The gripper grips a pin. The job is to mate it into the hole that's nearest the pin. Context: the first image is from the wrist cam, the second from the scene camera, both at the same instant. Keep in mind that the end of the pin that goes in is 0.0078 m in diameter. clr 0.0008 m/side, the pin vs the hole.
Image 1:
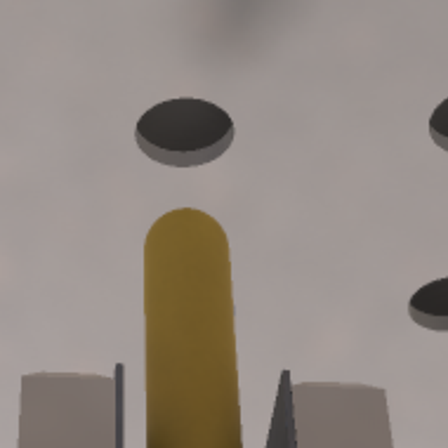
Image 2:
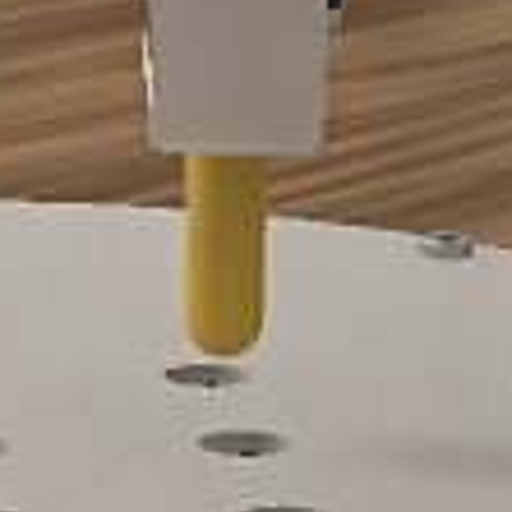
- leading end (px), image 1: (185, 219)
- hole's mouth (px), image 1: (184, 133)
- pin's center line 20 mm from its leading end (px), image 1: (192, 399)
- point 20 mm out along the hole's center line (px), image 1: (191, 299)
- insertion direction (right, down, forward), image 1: [0.02, -0.70, 0.71]
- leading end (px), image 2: (223, 356)
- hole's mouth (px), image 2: (245, 443)
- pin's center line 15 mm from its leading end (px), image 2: (226, 206)
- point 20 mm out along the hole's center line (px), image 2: (250, 244)
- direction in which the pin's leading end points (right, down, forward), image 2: [-0.03, 0.98, 0.17]
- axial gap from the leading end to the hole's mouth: 8.7 mm
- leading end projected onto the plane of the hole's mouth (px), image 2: (220, 442)
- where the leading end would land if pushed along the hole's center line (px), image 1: (182, 150)
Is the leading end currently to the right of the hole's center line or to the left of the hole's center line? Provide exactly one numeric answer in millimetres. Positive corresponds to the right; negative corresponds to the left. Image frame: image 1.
-0.3
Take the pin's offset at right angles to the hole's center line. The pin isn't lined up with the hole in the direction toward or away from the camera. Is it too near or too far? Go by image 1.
Too far
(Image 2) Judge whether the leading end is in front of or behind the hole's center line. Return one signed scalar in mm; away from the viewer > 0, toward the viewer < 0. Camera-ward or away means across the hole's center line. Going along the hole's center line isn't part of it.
-0.1
